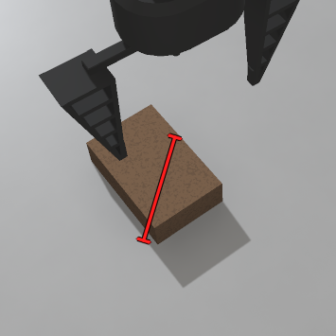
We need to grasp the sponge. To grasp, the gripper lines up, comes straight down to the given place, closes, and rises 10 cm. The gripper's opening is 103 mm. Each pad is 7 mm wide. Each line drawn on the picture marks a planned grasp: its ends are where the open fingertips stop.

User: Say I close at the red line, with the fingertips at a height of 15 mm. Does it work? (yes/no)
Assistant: no
